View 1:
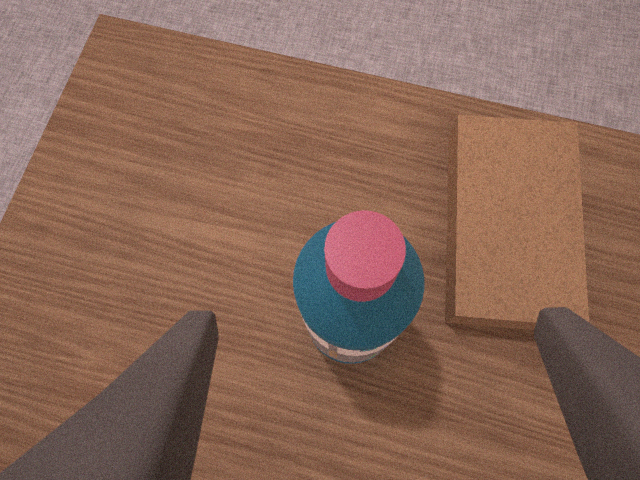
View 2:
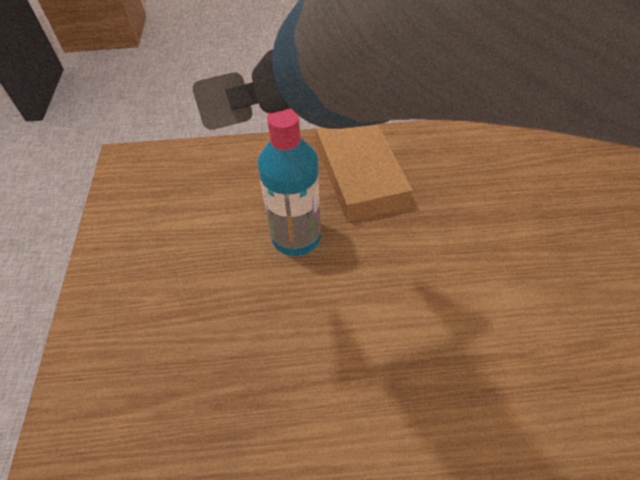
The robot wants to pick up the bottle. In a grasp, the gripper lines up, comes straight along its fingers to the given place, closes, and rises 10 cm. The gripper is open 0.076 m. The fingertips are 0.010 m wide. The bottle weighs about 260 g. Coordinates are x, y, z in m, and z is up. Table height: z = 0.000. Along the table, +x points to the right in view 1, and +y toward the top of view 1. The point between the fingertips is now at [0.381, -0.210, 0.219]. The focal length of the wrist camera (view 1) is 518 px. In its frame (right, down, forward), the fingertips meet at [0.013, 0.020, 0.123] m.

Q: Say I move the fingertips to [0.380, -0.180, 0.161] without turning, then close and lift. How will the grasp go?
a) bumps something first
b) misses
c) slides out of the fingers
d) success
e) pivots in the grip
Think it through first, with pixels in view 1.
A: Open fingertips: [253, 262] and [463, 260]
Their height above the table: 0.161 m
Way in: clear.
The fingers overlap it by 0.015 m from their tips.
Width at the pads: 0.027 m
Once gripped, the pads press on it about 5° from head-on.
Weight: about 260 g
Center of mass: [354, 299]
The pads can hold that.
Answer: d

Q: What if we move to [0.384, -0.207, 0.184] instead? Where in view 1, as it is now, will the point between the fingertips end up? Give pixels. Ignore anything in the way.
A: [375, 327]

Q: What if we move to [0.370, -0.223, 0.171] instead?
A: [330, 383]
